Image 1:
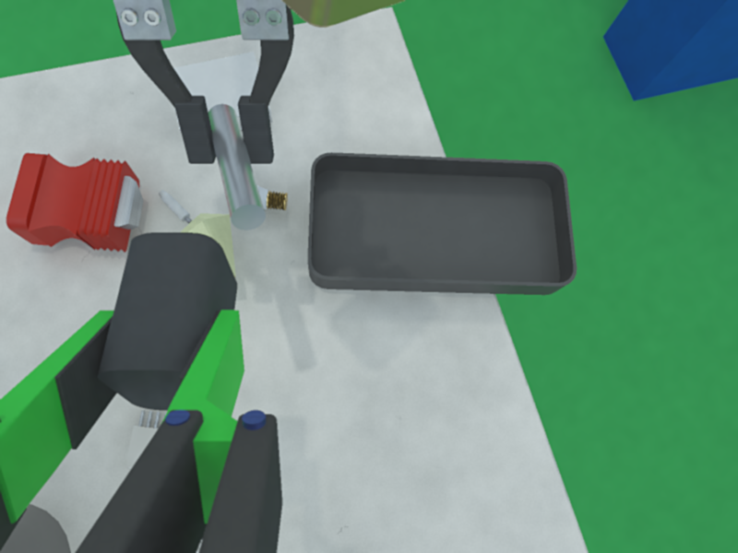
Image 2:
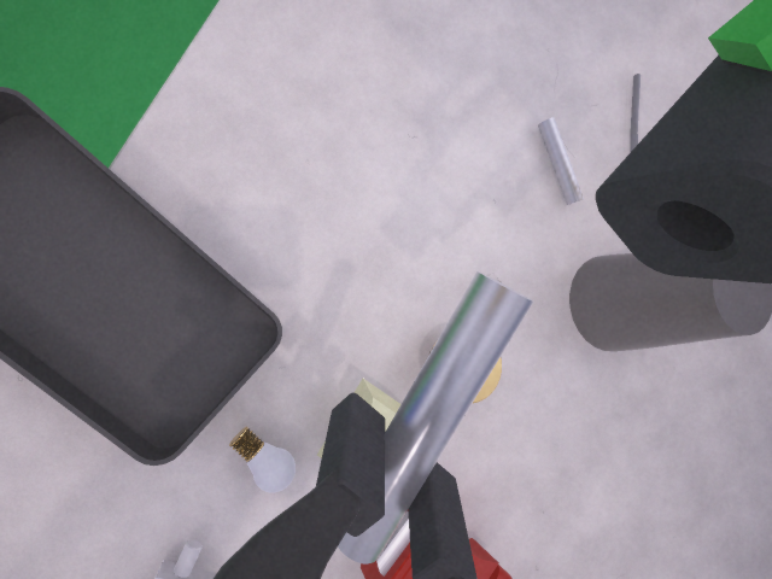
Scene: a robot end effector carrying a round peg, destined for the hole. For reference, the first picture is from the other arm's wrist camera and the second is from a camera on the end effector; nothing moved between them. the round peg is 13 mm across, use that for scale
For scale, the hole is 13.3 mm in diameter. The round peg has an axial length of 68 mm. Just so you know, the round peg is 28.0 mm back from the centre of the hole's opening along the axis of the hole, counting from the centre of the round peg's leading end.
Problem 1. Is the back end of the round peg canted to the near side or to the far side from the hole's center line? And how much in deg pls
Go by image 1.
15° to the far side

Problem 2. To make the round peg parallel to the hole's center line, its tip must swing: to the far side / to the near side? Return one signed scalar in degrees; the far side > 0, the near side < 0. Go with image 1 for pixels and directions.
15

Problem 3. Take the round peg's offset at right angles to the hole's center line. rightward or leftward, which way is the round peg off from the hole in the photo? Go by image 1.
rightward

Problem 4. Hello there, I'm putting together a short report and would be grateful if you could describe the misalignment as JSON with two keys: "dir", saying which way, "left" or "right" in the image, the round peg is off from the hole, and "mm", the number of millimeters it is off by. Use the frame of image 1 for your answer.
{"dir": "right", "mm": 17}

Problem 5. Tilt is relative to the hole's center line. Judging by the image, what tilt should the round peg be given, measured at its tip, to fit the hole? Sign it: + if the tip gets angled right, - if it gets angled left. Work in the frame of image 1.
-14°

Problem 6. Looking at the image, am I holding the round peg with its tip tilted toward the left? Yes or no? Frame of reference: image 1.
No

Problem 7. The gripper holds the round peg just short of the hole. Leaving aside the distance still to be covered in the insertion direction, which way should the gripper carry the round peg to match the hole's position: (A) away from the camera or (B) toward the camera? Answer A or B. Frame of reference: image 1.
B

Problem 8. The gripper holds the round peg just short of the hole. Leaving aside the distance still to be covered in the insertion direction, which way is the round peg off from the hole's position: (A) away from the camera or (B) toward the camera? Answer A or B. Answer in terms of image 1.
A
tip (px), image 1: (248, 217)
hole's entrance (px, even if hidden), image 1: (190, 263)
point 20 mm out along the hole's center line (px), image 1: (199, 213)
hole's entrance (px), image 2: (687, 232)
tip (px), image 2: (504, 285)
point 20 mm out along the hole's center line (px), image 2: (618, 311)
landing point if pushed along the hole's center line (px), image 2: (592, 188)
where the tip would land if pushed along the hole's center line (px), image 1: (240, 283)

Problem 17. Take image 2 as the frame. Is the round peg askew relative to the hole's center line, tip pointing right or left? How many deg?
10° left

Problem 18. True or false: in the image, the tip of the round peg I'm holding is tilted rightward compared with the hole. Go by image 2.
False
